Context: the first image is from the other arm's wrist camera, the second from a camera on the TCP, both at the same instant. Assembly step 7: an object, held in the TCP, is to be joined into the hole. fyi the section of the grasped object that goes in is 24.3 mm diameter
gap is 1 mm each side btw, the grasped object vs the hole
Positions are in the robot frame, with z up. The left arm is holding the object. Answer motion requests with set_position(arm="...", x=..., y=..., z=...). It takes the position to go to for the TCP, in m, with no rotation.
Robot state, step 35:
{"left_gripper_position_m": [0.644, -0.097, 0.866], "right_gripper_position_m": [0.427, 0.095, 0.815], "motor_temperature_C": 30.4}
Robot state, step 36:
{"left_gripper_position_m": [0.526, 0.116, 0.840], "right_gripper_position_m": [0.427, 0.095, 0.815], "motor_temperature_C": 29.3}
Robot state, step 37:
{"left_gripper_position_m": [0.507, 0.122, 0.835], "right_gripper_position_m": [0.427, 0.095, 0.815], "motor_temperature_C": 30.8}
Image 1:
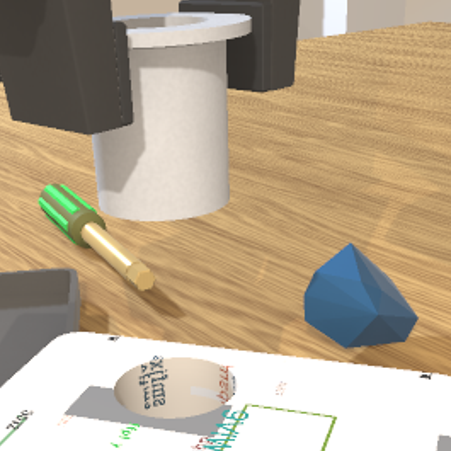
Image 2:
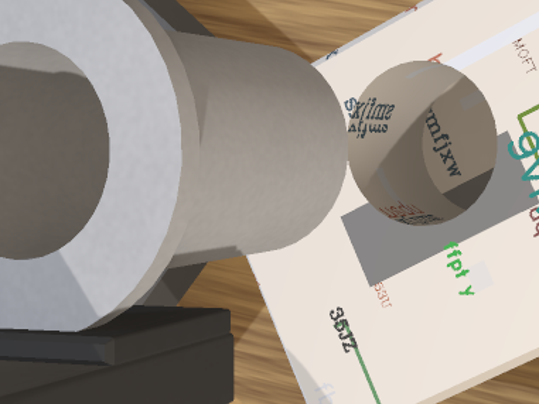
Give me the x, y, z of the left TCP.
[0.507, 0.122, 0.835]

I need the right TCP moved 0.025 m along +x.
set_position(arm="right", x=0.452, y=0.095, z=0.815)
